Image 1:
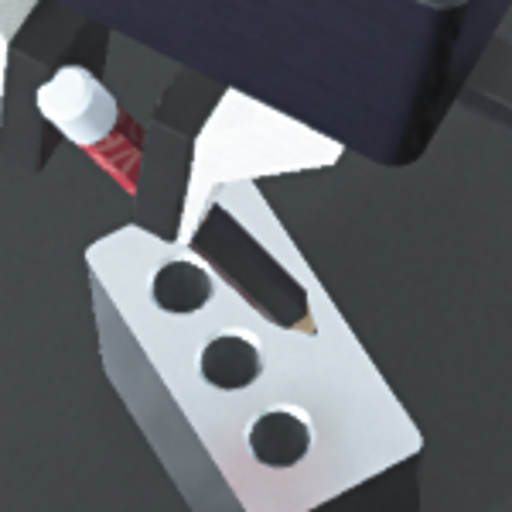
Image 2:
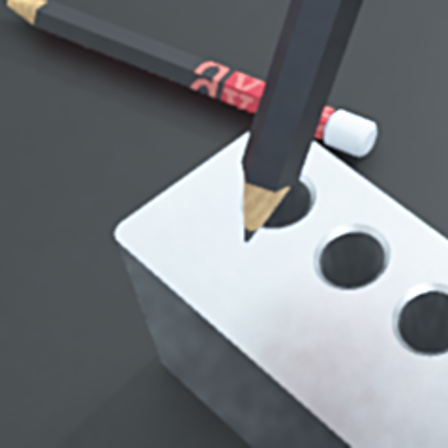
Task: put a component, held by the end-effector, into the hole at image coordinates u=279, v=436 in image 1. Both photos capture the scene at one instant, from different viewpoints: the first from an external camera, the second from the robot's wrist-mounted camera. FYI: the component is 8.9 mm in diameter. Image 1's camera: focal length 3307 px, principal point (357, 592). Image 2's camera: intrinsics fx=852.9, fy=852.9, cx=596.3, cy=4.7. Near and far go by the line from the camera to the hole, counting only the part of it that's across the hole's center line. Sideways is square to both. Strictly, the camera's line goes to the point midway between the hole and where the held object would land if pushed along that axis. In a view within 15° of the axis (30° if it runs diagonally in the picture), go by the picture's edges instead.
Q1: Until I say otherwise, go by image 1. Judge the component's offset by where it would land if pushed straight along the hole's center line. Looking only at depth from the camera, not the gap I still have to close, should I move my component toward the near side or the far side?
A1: Toward the near side.
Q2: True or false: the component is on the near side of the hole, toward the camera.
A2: False
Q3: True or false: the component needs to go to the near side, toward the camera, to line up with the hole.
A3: True
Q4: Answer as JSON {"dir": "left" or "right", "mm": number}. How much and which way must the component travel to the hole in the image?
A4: {"dir": "left", "mm": 7.2}
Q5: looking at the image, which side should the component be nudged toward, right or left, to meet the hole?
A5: left
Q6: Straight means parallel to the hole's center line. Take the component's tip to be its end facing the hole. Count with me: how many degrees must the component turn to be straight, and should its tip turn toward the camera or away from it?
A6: 6 degrees, toward the camera.
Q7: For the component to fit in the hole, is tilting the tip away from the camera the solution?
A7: No
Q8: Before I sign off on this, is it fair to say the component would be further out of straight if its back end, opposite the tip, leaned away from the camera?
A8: No
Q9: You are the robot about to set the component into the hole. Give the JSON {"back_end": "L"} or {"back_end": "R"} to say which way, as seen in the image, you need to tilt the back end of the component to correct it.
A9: {"back_end": "R"}
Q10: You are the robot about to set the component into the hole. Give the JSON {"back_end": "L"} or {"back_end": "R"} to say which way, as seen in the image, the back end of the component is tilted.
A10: {"back_end": "L"}
